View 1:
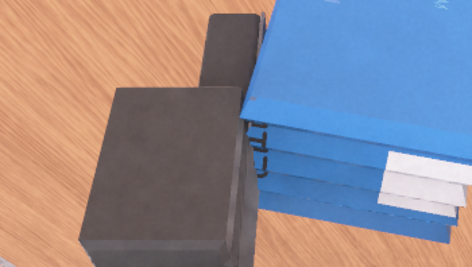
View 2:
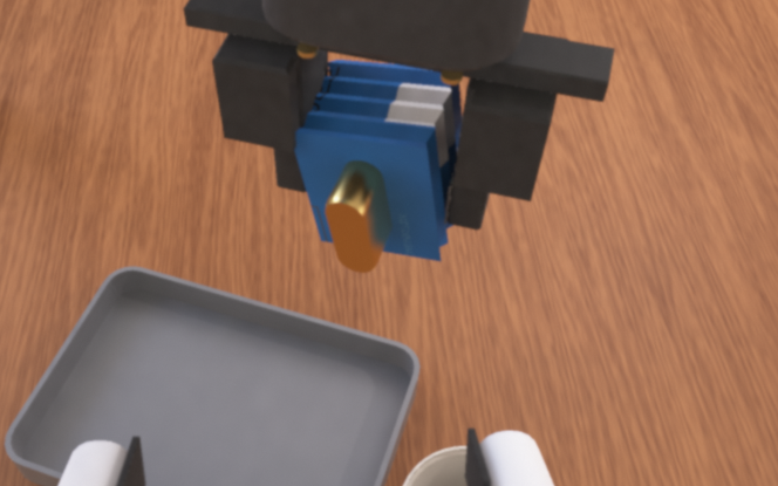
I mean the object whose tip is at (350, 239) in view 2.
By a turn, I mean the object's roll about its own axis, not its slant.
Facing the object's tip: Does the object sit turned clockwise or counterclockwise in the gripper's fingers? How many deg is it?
Counterclockwise, 9.7°

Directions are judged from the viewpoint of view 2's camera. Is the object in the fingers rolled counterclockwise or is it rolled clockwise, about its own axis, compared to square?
Counterclockwise

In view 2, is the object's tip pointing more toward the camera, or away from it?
Toward

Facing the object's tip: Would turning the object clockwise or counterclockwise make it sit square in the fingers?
Clockwise
